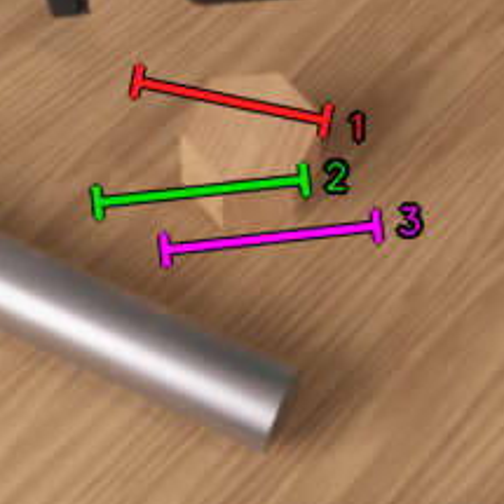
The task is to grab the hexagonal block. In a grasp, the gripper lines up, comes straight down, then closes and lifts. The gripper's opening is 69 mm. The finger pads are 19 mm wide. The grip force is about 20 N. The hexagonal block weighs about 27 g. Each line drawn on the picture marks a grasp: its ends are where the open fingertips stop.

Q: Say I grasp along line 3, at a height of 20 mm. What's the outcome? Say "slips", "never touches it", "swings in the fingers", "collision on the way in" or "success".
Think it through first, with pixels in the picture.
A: Open fingertips: (165, 250) and (376, 225)
Way in: clear.
Between the pads: nothing. They close 8 mm to the side of it.
Answer: never touches it
